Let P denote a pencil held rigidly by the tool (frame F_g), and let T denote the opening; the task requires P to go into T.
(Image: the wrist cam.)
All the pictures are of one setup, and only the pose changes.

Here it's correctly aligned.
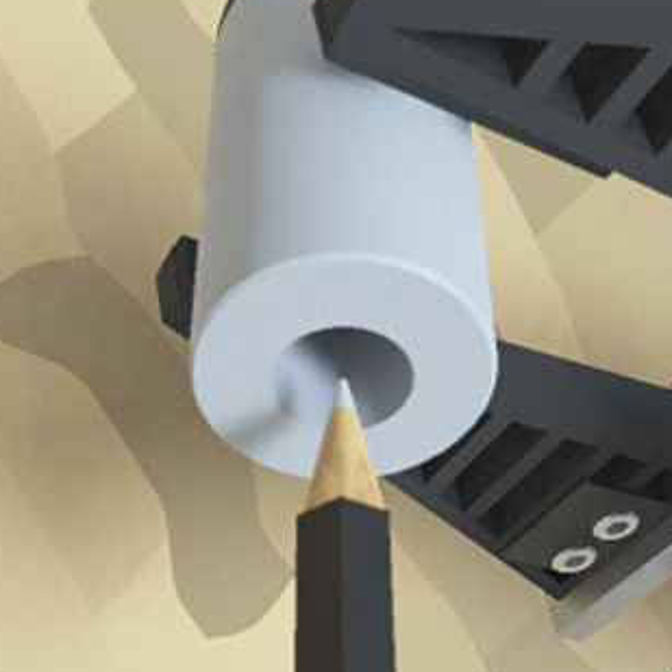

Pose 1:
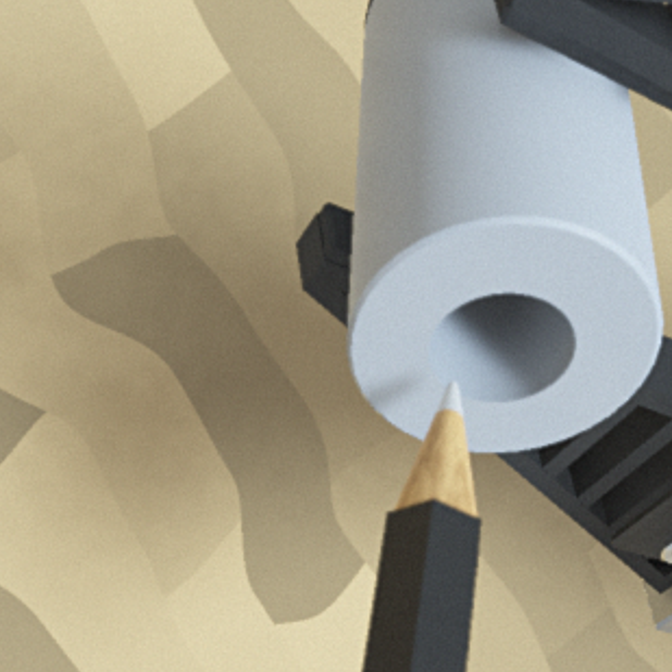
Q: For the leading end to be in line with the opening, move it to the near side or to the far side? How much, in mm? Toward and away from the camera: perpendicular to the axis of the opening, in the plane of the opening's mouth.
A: near side, 0.8 mm
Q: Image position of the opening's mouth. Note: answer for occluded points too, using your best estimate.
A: x=501, y=350

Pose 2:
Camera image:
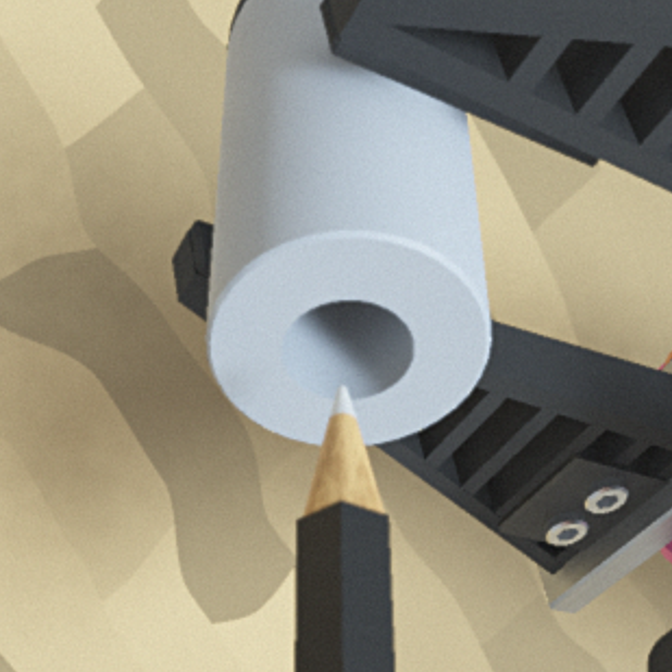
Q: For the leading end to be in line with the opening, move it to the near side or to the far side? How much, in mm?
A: far side, 3.6 mm
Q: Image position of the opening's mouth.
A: x=347, y=352

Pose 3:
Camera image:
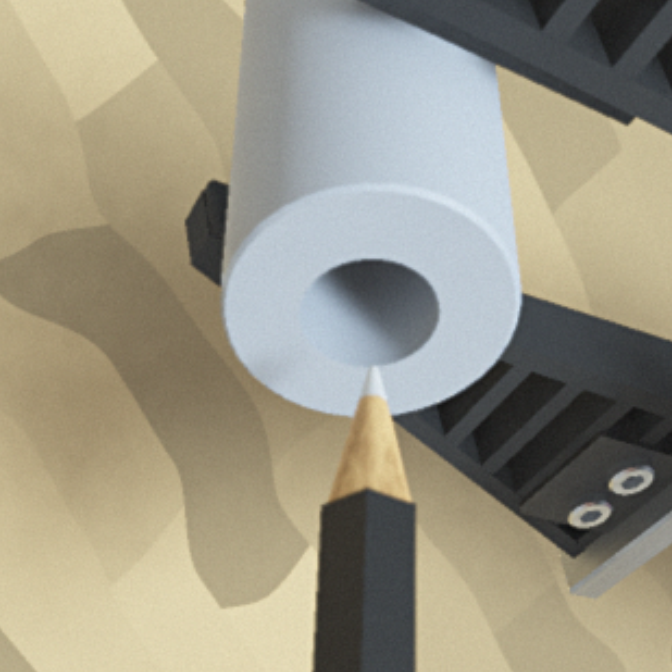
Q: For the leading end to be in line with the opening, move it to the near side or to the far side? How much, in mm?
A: far side, 0.6 mm
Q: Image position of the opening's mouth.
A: x=369, y=315

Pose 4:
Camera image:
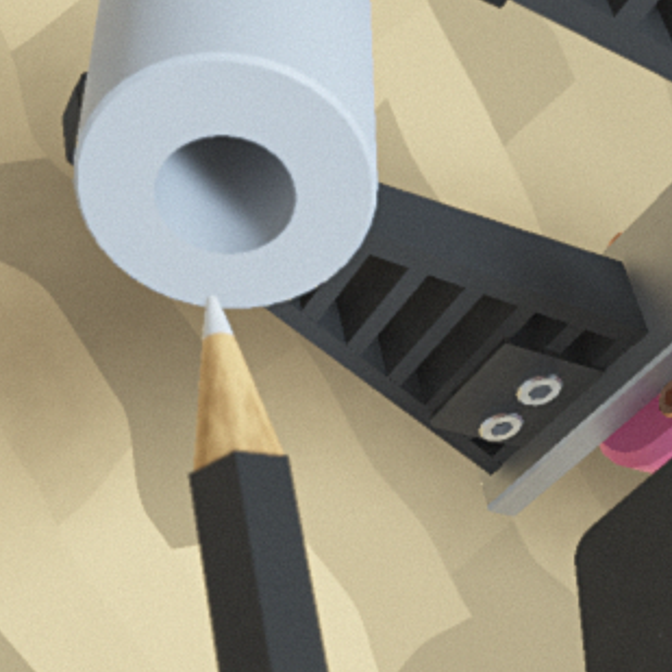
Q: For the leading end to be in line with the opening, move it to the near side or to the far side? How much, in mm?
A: far side, 3.7 mm
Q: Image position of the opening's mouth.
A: x=225, y=197

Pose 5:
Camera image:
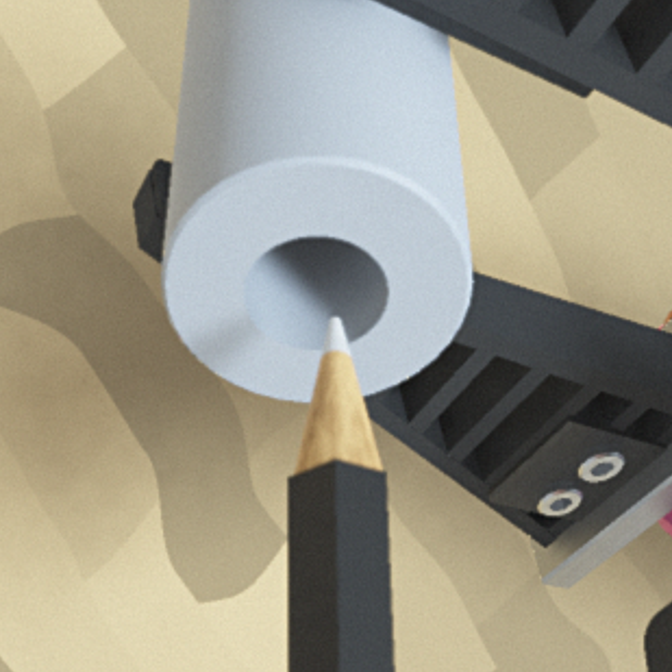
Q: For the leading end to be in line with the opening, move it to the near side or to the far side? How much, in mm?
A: far side, 2.7 mm
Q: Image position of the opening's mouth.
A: x=315, y=295

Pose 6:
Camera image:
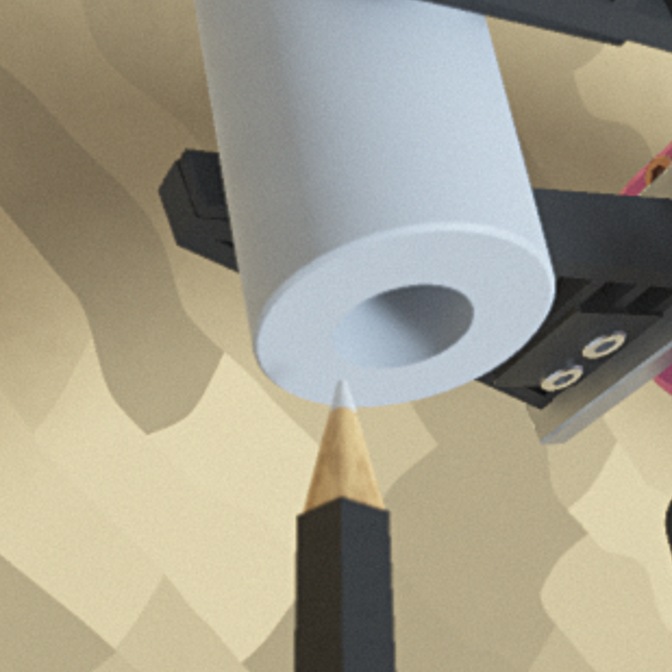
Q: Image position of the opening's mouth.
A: x=403, y=328

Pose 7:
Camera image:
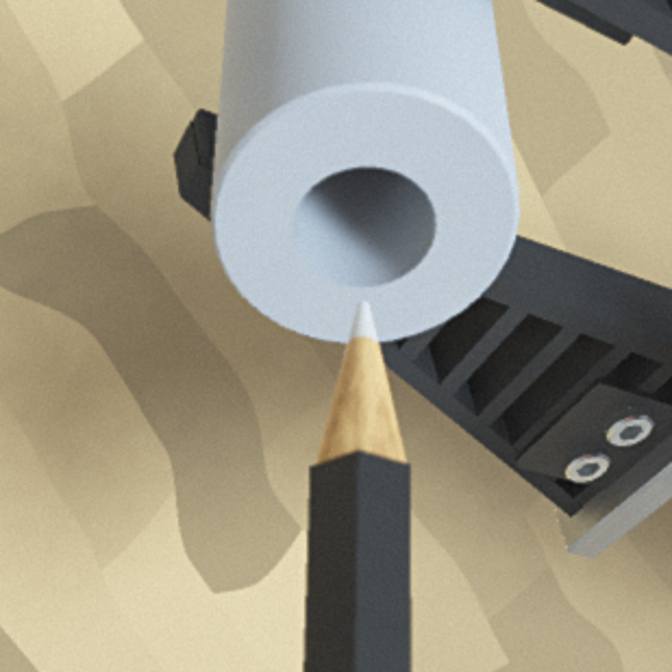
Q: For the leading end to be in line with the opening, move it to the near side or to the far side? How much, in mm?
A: far side, 2.3 mm
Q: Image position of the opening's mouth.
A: x=363, y=230
